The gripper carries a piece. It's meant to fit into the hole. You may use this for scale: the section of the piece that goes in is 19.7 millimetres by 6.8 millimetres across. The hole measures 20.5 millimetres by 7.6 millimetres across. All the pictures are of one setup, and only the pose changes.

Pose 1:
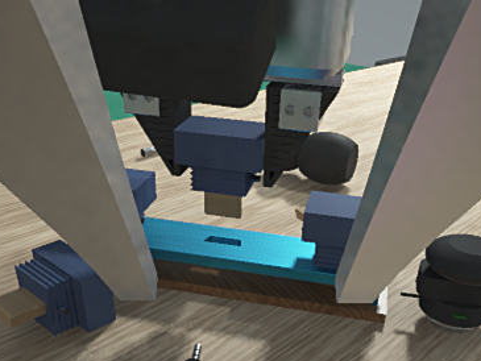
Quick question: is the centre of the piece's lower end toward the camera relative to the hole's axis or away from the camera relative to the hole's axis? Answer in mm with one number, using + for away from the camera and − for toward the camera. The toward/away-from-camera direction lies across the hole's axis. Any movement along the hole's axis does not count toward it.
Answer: 0.0

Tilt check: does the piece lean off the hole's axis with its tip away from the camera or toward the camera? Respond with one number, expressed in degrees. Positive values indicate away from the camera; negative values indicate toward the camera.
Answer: 0

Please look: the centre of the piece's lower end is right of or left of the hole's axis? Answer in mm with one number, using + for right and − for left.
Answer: 0.0

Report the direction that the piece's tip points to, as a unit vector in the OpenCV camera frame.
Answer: [-0.04, 0.82, 0.57]

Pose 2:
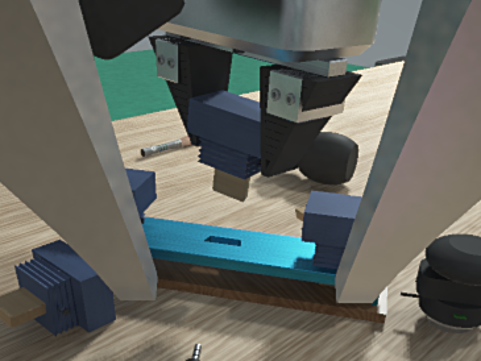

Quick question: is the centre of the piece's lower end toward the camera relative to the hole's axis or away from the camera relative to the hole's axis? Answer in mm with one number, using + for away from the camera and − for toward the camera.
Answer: 3.9

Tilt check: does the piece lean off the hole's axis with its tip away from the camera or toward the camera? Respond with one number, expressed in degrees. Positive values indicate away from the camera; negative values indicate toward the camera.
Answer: 2

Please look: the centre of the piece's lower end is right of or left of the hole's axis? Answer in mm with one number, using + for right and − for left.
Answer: 3.2

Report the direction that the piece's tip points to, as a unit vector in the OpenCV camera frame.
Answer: [-0.15, 0.80, 0.59]

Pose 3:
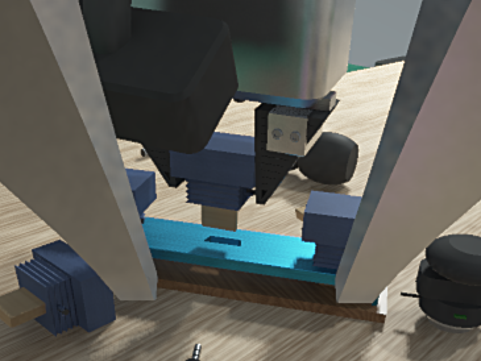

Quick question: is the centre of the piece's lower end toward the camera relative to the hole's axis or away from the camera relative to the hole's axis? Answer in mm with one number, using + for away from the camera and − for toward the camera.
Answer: -0.6

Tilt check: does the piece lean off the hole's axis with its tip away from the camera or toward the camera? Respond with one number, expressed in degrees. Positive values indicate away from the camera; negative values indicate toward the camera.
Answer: 0

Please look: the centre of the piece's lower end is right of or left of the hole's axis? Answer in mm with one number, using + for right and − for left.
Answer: -1.7

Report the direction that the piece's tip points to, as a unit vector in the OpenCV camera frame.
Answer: [-0.04, 0.82, 0.57]

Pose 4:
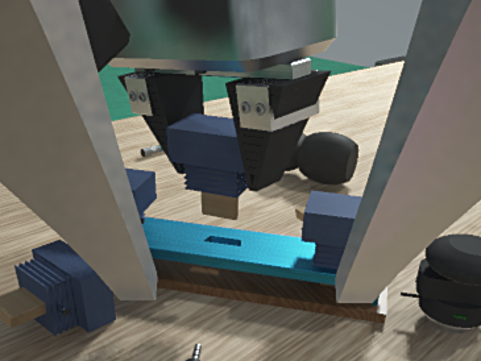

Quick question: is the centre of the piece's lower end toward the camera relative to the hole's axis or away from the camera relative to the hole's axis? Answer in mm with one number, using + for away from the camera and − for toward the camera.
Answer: -5.3

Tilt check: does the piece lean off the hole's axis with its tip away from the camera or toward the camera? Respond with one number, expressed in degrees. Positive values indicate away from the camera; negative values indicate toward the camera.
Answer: 0

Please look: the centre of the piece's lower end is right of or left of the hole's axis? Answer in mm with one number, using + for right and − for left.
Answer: -1.4

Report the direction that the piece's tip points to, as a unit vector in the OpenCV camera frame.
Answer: [-0.02, 0.82, 0.57]

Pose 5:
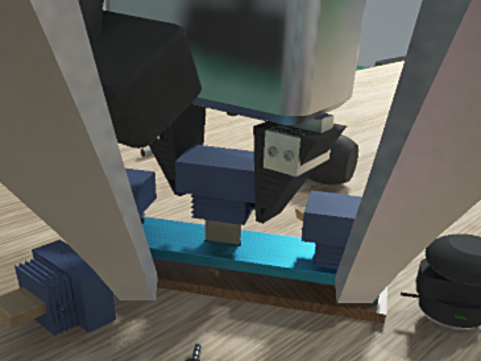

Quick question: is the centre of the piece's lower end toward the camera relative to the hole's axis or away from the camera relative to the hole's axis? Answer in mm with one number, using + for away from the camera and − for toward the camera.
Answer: 0.0

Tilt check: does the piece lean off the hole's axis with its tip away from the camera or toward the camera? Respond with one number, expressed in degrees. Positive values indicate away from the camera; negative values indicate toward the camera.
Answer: 0

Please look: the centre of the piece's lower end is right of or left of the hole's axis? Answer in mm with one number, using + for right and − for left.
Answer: 0.0

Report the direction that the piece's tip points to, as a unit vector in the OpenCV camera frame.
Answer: [-0.04, 0.82, 0.57]

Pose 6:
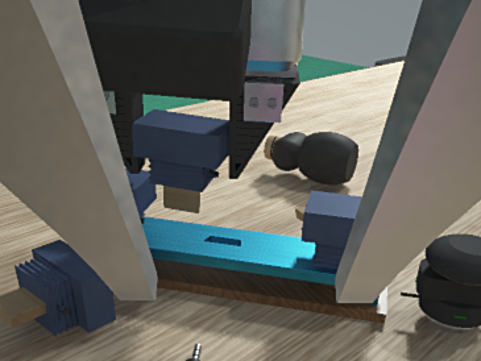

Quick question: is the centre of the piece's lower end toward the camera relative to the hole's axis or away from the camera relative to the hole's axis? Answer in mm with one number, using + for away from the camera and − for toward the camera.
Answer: 6.6

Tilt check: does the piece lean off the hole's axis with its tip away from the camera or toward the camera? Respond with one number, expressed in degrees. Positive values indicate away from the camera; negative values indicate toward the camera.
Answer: 0

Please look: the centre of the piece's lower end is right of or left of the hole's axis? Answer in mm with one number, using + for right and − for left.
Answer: -21.4

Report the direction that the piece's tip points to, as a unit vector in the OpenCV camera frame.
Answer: [-0.08, 0.82, 0.57]

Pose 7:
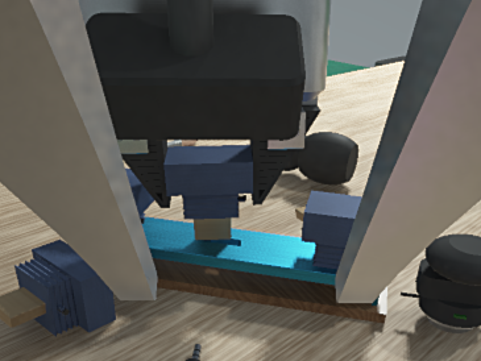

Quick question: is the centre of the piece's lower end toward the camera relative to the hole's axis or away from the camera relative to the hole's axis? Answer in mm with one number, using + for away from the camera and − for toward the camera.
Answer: 1.5

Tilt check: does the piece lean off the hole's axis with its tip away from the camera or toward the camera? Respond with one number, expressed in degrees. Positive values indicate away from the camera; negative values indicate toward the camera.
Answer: -1

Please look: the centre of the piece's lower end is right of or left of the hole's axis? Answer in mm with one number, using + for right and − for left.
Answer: -5.7

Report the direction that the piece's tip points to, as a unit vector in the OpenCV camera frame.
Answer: [0.01, 0.83, 0.56]

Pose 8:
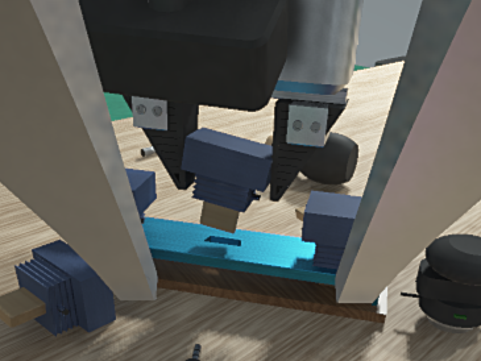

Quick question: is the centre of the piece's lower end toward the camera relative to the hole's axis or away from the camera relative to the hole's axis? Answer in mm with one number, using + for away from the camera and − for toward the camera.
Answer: 0.7

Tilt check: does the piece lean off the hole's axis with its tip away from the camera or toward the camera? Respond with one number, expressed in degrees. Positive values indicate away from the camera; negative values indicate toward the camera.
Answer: -3

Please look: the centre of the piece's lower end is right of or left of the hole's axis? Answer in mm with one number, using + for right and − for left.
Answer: -3.0

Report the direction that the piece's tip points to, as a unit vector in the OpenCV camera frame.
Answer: [-0.21, 0.84, 0.51]
